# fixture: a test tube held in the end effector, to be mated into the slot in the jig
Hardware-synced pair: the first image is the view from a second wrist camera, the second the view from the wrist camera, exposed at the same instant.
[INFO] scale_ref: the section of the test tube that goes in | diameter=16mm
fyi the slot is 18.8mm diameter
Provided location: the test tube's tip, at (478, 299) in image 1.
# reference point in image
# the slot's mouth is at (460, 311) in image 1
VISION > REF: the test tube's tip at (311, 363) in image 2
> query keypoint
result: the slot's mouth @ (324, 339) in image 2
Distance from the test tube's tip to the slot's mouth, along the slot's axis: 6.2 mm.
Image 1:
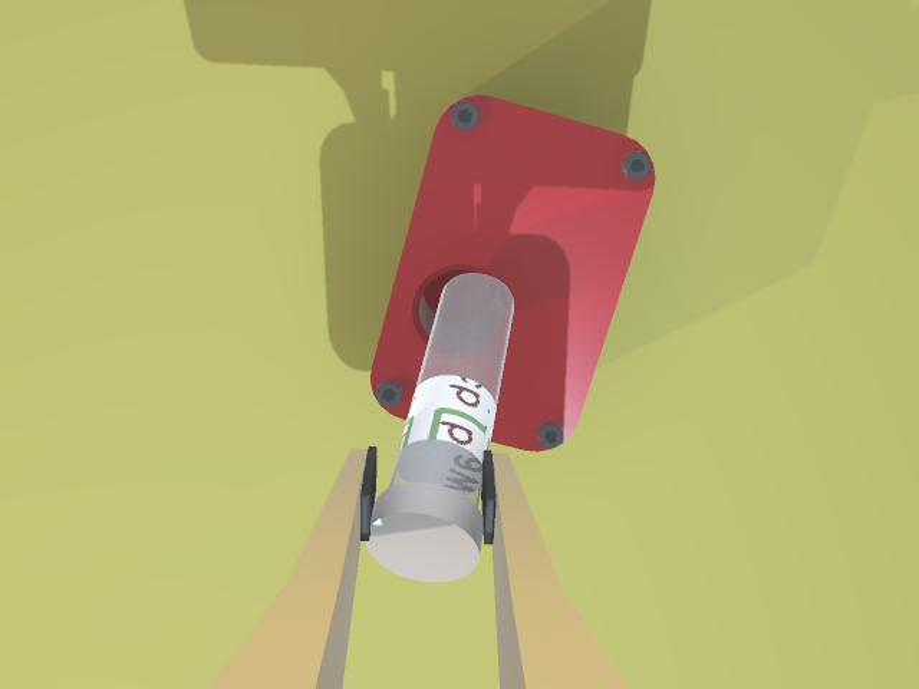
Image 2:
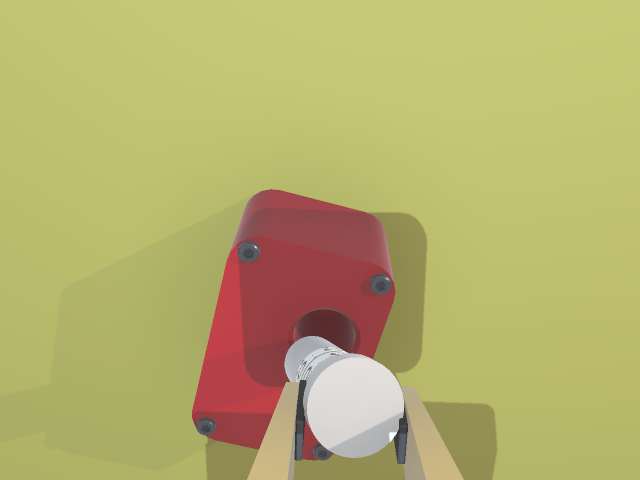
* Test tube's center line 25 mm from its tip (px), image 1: (460, 379)
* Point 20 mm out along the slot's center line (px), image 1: (462, 333)
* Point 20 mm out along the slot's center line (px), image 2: (323, 379)
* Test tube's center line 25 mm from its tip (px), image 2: (324, 375)
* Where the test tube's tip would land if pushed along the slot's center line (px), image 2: (312, 351)
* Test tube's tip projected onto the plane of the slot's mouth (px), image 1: (477, 293)

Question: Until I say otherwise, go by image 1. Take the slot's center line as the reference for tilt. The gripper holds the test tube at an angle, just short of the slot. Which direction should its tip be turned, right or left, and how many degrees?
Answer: Left, 10 degrees

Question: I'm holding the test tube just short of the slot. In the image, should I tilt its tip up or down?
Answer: Down

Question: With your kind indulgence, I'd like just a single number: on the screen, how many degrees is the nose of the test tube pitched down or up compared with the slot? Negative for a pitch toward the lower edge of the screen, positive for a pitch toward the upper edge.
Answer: +27°

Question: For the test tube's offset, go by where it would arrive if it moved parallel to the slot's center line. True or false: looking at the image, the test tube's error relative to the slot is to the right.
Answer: True

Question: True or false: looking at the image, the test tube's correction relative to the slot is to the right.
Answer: False

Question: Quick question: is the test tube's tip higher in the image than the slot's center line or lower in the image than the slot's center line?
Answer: Higher

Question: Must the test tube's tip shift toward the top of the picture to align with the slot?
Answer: No
